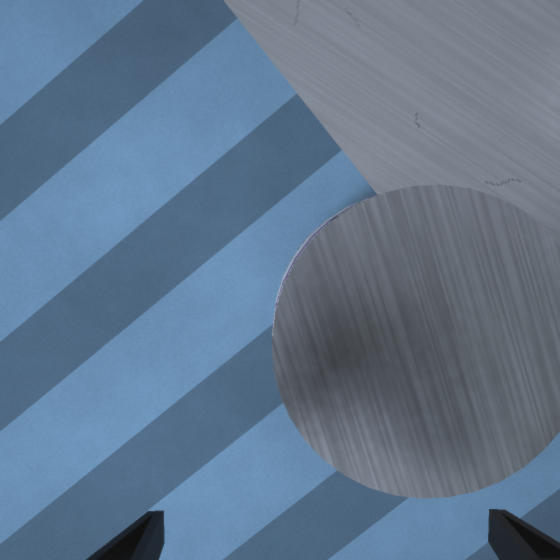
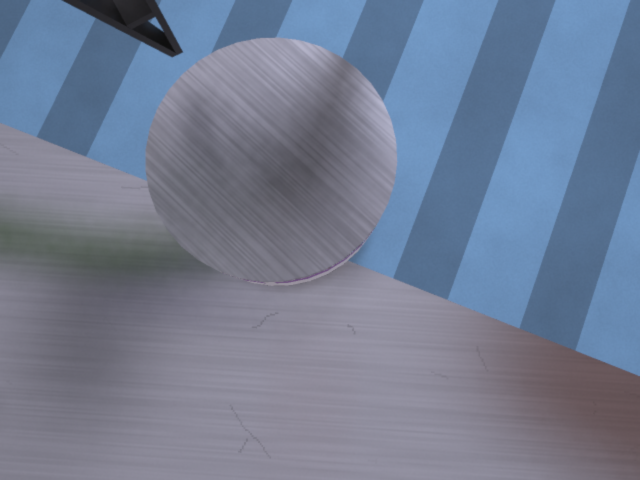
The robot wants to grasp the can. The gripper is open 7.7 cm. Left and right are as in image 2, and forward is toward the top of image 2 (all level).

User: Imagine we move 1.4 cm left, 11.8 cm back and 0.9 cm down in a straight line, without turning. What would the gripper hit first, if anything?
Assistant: Nothing
